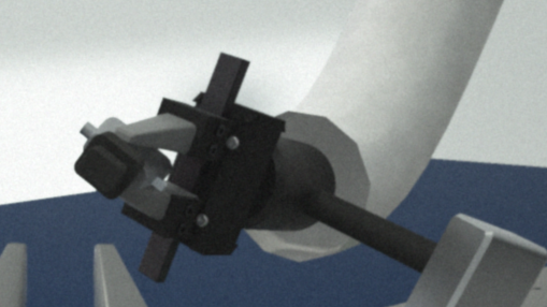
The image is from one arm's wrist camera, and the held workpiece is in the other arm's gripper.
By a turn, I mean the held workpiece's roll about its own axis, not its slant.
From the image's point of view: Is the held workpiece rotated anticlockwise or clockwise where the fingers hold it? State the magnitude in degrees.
Clockwise, 18°
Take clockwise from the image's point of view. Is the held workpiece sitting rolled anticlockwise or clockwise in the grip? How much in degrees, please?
Clockwise, 18°
